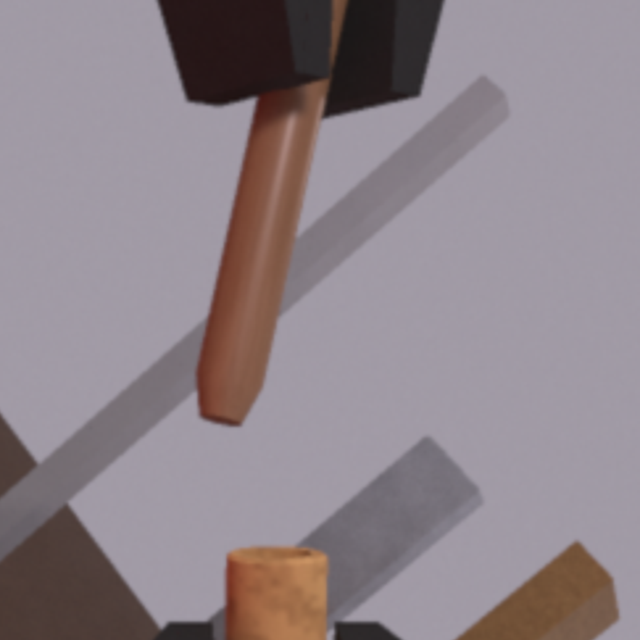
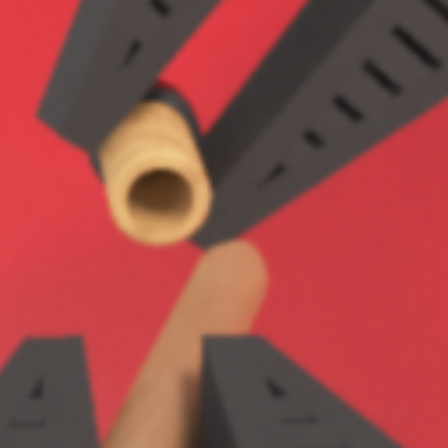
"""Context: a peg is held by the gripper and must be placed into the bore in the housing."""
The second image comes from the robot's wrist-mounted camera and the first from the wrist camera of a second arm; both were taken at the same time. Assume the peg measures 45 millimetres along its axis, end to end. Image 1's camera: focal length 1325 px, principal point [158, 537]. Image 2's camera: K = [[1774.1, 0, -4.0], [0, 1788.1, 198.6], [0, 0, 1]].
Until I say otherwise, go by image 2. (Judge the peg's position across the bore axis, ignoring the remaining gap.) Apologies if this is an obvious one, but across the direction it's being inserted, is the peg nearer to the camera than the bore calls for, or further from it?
further
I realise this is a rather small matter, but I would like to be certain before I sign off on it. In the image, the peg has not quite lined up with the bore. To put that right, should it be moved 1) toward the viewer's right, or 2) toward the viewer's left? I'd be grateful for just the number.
2
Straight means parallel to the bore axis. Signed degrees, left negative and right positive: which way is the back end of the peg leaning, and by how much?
-18°
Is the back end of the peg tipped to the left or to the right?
left
